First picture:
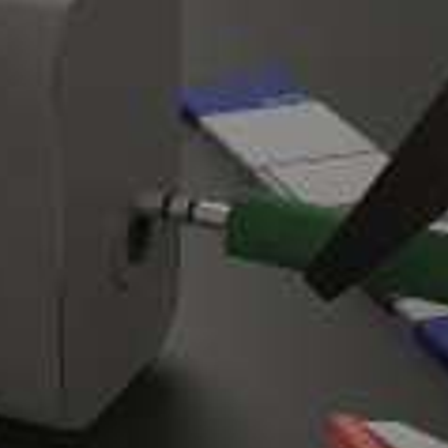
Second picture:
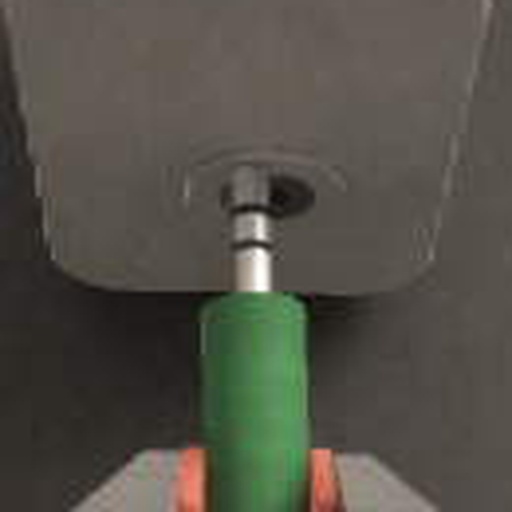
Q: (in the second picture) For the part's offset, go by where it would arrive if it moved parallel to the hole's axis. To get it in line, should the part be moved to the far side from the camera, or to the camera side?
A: To the far side from the camera, 5.6 mm.
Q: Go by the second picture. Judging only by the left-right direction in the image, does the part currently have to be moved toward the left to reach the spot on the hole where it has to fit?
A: No
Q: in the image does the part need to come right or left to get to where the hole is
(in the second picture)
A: right
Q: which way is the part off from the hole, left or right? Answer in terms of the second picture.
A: left
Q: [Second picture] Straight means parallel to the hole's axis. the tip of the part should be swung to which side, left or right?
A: right
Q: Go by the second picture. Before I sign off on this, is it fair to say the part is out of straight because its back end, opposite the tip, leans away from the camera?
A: Yes
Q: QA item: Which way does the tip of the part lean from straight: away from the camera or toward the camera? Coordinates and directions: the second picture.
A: The tip leans 3.2° toward the camera.
